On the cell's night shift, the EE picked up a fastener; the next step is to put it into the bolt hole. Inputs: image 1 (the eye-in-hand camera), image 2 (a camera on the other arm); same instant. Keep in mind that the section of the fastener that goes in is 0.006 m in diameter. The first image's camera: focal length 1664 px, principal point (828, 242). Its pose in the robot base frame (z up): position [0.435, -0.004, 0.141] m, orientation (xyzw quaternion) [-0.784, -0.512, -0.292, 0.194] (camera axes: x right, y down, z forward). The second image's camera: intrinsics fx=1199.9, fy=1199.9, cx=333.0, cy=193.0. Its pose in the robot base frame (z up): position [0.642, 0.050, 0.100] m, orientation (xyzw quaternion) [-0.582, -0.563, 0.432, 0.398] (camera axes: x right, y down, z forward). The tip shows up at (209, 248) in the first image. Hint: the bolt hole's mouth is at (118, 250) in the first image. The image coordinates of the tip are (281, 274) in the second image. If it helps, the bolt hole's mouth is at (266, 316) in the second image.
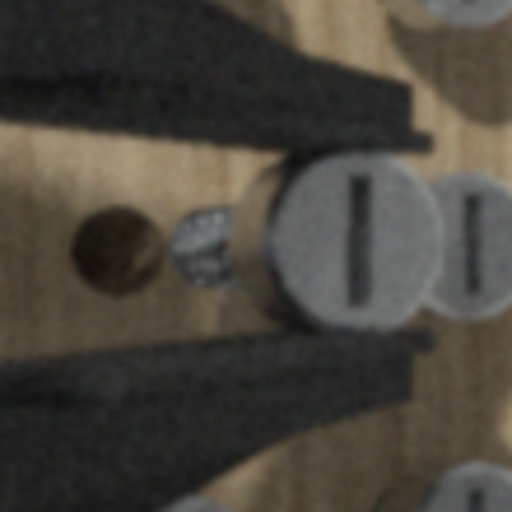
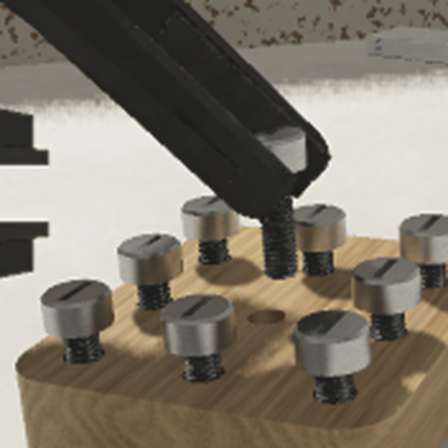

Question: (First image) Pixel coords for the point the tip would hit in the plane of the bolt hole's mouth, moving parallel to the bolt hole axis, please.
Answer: (167, 248)
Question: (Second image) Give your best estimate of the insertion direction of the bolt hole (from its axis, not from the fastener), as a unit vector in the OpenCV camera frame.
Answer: [0.06, 0.95, 0.31]
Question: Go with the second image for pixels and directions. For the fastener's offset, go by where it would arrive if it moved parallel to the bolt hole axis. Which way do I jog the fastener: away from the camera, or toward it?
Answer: away
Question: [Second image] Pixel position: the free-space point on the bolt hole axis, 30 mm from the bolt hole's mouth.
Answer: (253, 150)
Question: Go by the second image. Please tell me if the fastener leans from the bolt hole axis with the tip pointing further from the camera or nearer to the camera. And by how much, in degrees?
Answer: 1.2 degrees nearer
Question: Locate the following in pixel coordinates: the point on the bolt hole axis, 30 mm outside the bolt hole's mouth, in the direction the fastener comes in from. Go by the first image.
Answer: (288, 250)
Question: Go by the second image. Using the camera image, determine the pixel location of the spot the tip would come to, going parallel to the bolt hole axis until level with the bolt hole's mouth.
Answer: (284, 318)
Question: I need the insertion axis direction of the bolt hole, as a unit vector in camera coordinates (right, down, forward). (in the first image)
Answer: [-0.66, 0.01, 0.75]
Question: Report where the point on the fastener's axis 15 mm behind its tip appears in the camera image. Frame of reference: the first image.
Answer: (294, 244)
